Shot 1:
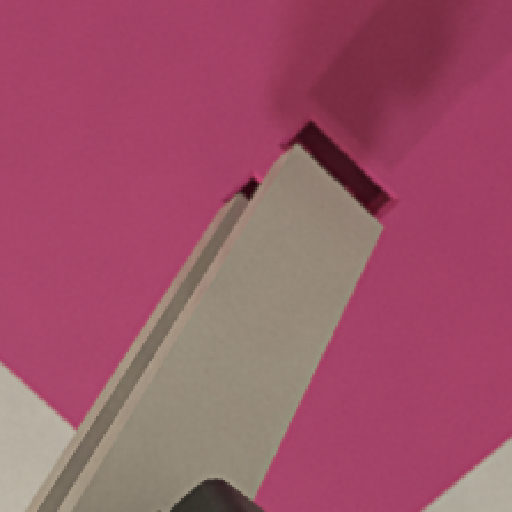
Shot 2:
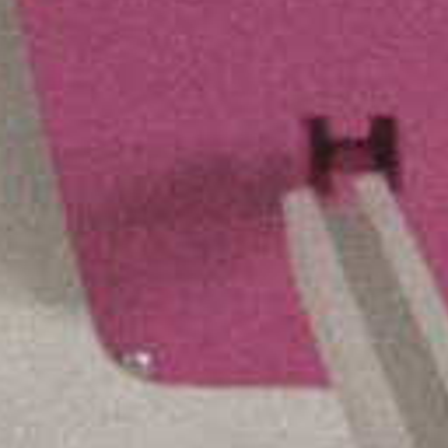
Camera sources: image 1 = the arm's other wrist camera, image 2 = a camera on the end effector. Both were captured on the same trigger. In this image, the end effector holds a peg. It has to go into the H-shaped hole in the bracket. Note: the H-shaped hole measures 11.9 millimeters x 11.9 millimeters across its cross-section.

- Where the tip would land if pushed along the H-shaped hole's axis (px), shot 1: [302, 187]

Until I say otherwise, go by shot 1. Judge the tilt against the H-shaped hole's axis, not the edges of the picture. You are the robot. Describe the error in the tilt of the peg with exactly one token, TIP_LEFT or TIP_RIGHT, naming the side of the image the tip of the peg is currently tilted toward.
TIP_RIGHT

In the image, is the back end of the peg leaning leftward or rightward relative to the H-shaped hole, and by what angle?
Leftward, 13°
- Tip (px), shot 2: [336, 224]
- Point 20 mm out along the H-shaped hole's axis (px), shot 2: [330, 260]
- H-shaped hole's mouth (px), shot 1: [310, 200]
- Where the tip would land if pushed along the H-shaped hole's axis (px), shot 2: [345, 169]
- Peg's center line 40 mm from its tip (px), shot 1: [158, 469]
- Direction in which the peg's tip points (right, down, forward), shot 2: [-0.33, -0.63, 0.71]

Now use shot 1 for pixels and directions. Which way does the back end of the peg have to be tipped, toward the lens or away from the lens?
Toward the lens

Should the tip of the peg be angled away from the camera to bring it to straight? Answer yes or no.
yes
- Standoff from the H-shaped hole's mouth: 11 mm

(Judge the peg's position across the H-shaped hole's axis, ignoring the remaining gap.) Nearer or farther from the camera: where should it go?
farther
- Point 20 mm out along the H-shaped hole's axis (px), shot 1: [305, 259]
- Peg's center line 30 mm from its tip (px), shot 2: [407, 396]
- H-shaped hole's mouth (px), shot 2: [348, 158]
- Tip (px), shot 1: [299, 218]
